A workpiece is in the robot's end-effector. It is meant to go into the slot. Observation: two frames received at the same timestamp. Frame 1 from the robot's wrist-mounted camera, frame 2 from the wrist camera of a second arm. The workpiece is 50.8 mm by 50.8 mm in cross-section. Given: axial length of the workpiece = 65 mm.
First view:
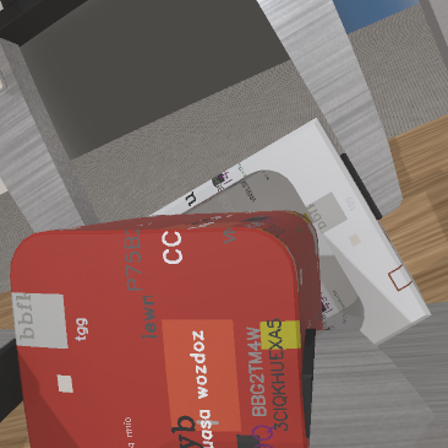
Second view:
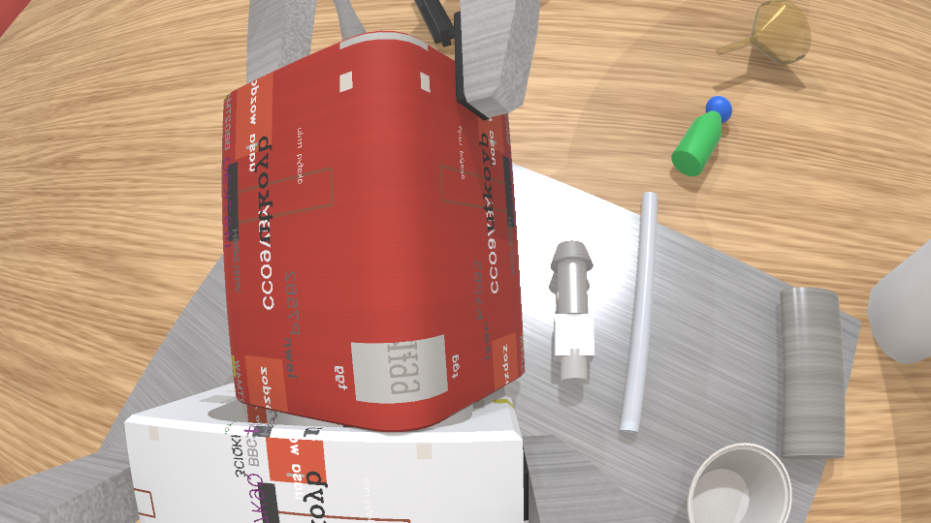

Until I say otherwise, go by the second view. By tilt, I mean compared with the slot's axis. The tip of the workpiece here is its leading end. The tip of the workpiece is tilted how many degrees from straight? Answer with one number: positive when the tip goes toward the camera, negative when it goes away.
-3°
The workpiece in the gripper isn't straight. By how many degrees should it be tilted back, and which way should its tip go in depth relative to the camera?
3°, tip toward the camera
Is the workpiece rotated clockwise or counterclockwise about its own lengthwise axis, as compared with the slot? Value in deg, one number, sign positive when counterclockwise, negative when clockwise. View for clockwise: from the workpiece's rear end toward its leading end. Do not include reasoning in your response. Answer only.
-27
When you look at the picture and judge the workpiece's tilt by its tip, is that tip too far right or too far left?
The tip is too far right.
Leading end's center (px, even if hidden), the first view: (225, 308)
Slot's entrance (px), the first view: (243, 290)
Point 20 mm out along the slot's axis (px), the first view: (229, 309)
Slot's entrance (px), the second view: (355, 397)
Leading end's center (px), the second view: (384, 387)
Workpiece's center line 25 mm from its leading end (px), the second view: (375, 274)
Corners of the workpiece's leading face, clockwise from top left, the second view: (225, 399), (369, 361), (532, 369), (412, 437)
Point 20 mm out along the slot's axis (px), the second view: (351, 306)
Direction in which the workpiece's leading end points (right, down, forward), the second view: [0.06, 1.00, -0.01]
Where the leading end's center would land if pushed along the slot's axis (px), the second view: (384, 396)
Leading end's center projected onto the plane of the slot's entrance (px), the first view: (227, 306)
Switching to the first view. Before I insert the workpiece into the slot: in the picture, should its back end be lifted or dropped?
Dropped
